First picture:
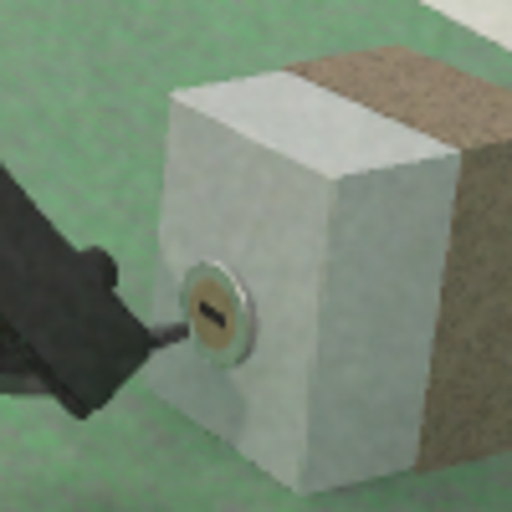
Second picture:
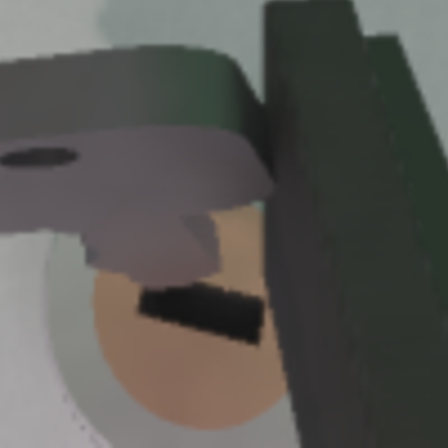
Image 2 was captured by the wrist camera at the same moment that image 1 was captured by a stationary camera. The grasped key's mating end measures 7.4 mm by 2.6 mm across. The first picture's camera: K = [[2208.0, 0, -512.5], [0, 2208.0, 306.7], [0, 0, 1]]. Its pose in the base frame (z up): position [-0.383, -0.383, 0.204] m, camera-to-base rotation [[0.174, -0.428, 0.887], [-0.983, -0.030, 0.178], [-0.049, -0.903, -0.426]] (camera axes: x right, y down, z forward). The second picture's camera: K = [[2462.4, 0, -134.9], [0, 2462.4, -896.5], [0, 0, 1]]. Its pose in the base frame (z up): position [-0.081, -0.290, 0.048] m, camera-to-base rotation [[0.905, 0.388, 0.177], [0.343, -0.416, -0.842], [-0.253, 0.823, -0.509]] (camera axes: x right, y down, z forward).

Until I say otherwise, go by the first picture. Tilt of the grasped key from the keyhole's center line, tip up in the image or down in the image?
up
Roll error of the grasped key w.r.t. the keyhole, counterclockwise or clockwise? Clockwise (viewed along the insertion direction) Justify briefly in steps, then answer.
Across its tip, its midline runs from (183, 323) to (185, 337)
Matched to the keyhole, that would run from (185, 323) to (183, 336)
So it's rolled about 18° counterclockwise
Answer: counterclockwise
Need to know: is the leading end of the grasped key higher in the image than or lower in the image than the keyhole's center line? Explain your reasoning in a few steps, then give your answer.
Tip at (184, 330), keyhole at (212, 314)
Gap along the axis ≈ 7.3 mm
Pushed straight in, it lands at (218, 322)
Its miss has a component of 9.9 px down in the image
Scale that way ≈ 5.56 px/mm
Offset = 9.9 / 5.56 = 1.8 mm
Answer: lower
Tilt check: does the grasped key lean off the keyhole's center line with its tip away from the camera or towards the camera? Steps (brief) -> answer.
Tip at (184, 330)
30 mm back along its center line: (51, 369)
If it were straight, that would be at (38, 362)
The difference has a component of 9.6 px towards the camera
At about 2.93 px/mm, that's 9.6 / 2.93 = 3.3 mm
Its rear end leans asin(3.3 / 30) = 6° that way, so its tip points away from the camera
Answer: away
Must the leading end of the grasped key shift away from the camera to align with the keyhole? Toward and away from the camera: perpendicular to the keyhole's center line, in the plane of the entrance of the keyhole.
yes
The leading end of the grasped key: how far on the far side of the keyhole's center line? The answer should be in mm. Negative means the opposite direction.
-1.4
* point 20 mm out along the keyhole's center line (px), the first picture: (116, 334)
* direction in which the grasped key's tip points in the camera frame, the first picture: [0.89, -0.22, 0.39]
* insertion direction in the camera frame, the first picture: [0.94, -0.18, 0.28]
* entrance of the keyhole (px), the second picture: (201, 306)
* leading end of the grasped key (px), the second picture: (165, 264)
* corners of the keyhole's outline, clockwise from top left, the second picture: (144, 266), (267, 298), (259, 347), (136, 314)
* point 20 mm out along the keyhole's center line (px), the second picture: (189, 251)
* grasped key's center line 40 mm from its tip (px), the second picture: (20, 102)
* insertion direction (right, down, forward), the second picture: [0.15, 0.55, 0.82]
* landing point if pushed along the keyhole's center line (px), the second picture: (170, 283)
